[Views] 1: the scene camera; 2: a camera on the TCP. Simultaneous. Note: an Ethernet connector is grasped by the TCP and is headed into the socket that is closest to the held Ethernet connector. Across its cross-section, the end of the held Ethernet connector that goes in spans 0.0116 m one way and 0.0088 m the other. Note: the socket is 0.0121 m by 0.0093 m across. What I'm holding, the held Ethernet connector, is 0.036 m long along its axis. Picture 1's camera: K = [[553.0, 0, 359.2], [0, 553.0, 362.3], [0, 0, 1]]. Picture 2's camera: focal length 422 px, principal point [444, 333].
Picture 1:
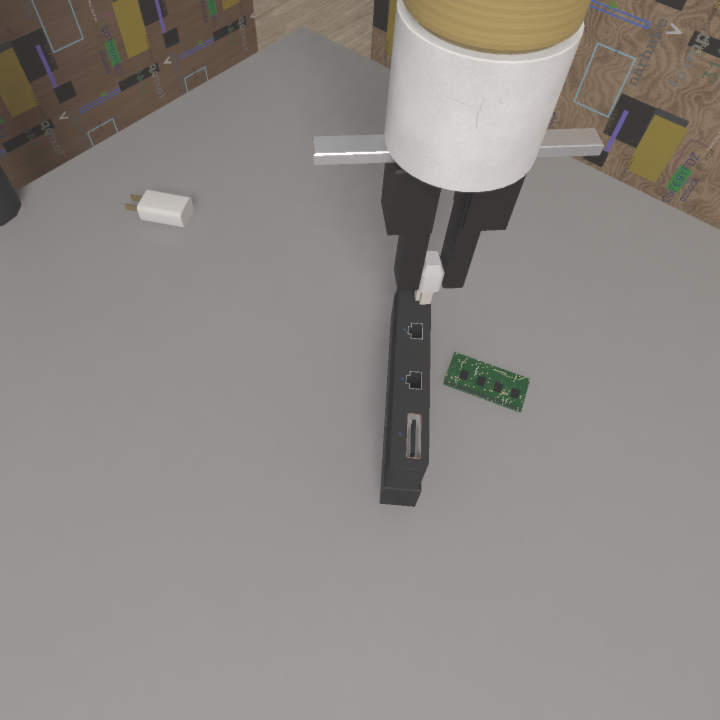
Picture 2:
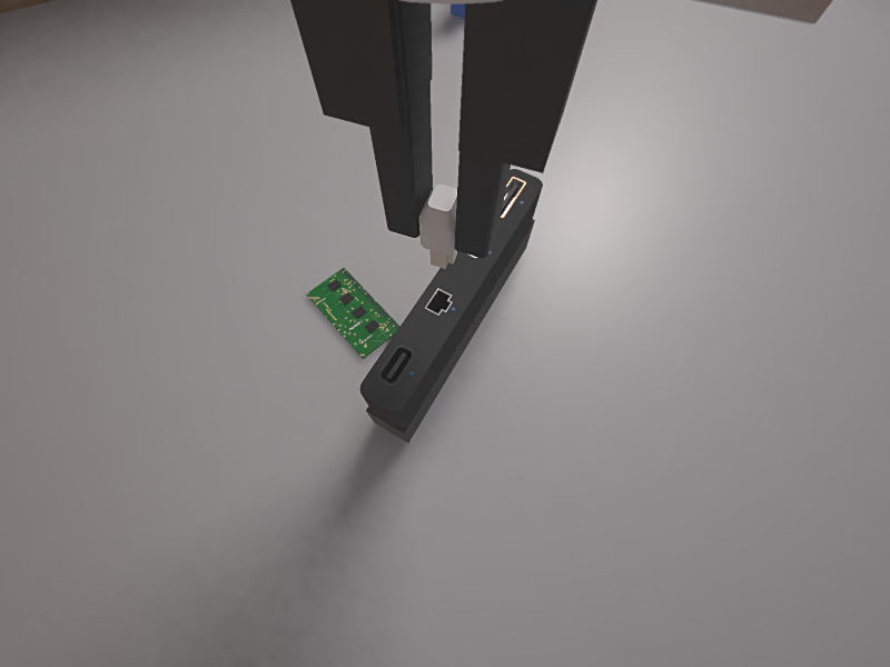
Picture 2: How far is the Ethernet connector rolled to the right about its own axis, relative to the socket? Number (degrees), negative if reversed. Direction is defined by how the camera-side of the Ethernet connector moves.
+11
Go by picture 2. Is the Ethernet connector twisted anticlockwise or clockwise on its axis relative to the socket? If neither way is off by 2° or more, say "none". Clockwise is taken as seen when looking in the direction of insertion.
anticlockwise
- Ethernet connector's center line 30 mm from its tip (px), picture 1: [430, 264]
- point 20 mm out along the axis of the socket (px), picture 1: [421, 313]
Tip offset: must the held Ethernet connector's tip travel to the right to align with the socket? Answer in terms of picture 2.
no
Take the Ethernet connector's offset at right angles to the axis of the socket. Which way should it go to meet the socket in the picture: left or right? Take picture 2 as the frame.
Left
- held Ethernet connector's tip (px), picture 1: [423, 297]
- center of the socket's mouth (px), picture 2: [438, 301]
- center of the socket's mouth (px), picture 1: [417, 331]
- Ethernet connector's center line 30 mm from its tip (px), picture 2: [443, 208]
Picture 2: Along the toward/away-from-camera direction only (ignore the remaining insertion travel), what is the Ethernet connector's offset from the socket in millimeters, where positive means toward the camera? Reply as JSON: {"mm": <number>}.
{"mm": -1}
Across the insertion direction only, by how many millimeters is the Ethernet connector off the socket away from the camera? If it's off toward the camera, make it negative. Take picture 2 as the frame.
+1 mm
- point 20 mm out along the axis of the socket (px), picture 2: [438, 281]
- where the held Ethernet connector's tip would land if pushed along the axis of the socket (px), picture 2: [442, 299]
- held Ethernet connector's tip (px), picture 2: [442, 256]
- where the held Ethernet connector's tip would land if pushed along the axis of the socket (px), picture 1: [415, 333]
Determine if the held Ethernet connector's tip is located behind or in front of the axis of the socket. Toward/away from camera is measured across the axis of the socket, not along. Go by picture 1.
in front
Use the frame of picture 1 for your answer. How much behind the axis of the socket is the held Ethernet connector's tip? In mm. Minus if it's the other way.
-2
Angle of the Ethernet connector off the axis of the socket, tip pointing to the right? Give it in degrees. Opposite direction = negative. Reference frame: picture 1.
0
